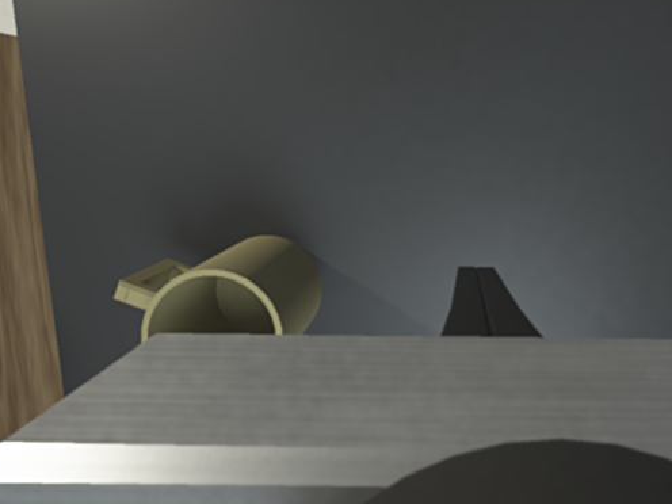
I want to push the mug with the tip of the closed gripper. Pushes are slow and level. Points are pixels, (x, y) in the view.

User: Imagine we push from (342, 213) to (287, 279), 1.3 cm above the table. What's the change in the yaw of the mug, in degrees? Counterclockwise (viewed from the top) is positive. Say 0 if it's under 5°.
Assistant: -11
